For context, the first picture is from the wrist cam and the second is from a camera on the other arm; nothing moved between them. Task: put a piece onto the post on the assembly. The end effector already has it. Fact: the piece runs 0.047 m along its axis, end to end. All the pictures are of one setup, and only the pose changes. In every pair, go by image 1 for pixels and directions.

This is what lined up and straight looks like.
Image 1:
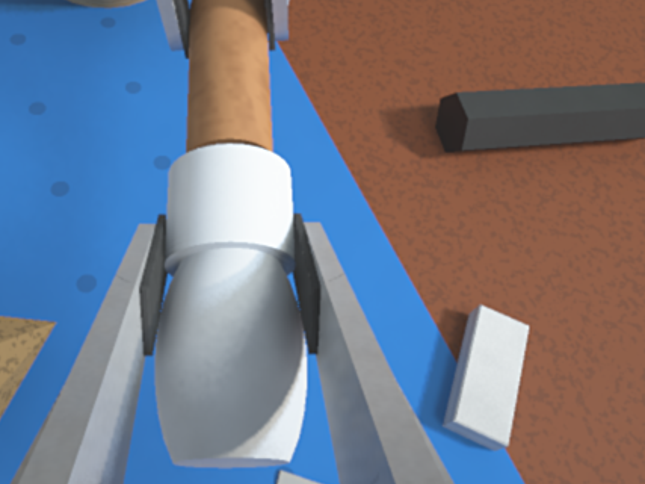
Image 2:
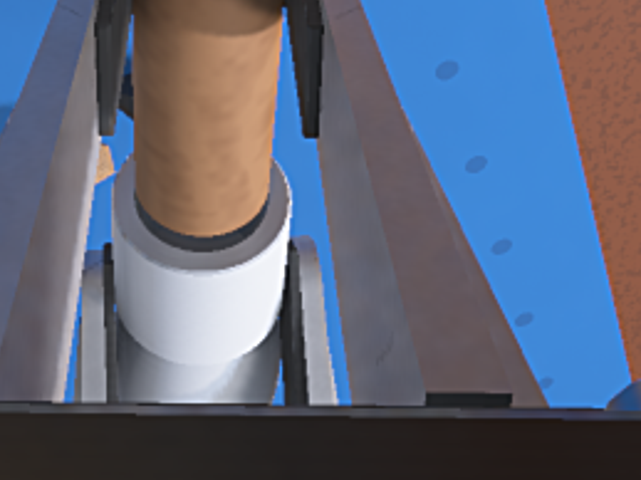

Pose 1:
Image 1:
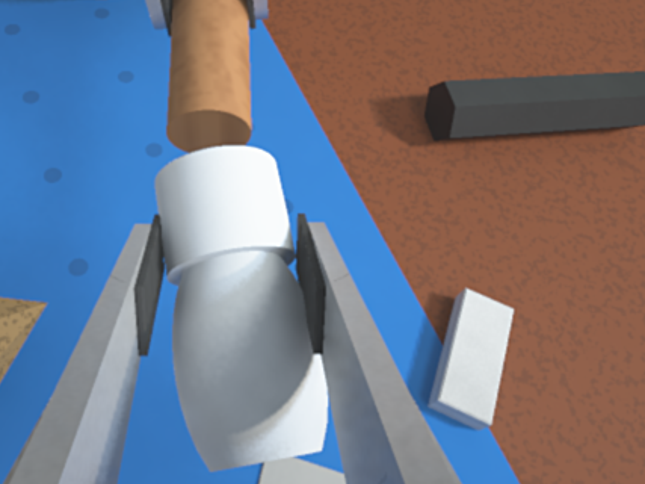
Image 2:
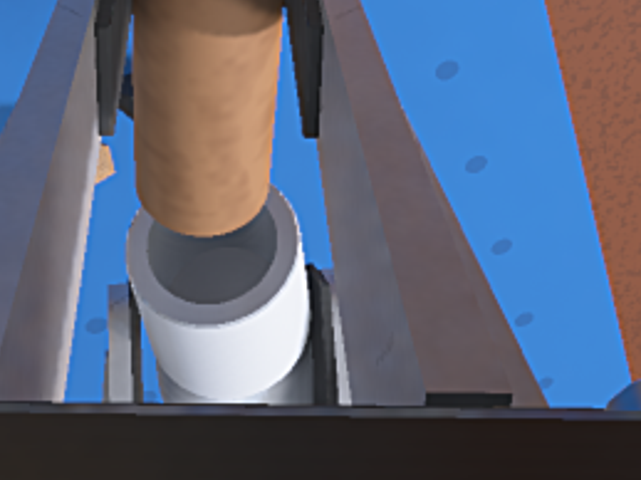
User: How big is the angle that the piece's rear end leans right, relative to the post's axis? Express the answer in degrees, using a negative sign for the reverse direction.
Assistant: 9

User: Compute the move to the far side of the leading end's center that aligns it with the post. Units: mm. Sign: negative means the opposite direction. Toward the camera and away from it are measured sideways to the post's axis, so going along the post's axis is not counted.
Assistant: 1.6
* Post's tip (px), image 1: [208, 134]
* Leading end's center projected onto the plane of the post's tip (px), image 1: [215, 129]
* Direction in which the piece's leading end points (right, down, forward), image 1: [-0.17, -0.90, 0.41]

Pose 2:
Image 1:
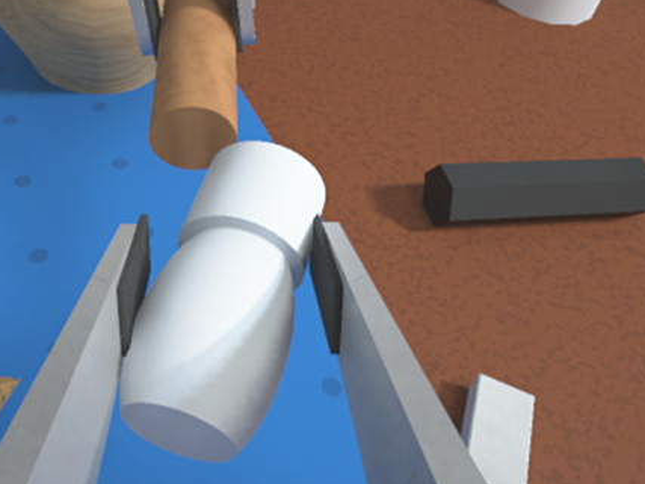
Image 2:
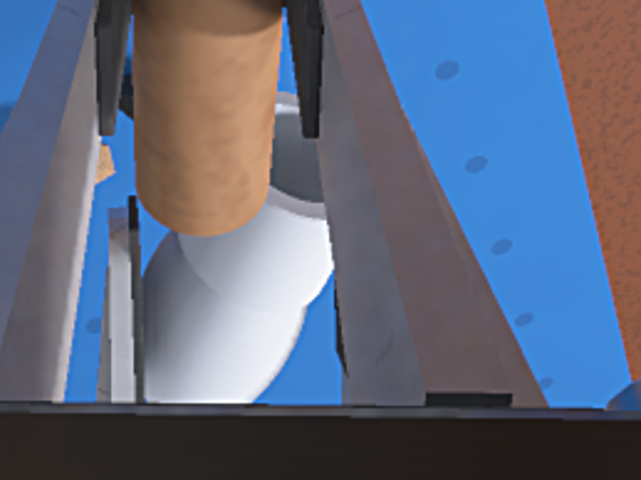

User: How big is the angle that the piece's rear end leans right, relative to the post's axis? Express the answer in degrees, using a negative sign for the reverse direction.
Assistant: -17

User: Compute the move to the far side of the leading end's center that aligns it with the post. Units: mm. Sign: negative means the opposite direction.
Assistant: -7.2
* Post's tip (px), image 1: [192, 140]
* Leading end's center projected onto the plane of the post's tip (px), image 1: [265, 166]
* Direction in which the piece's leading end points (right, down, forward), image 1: [0.29, -0.70, 0.66]
